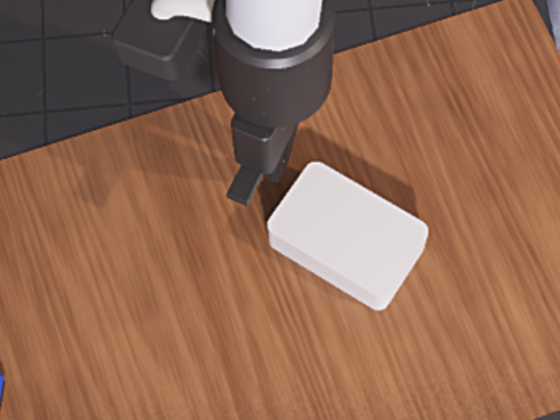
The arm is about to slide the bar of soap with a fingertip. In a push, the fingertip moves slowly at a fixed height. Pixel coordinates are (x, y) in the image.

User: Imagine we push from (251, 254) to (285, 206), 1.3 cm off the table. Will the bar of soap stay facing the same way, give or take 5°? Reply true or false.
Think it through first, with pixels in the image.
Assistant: In the image, it goes mostly up.
The center of mass is at (347, 235).
The push's line passes left of the center of mass.
Pushing up, left of the center of mass, turns it clockwise.
Answer: false
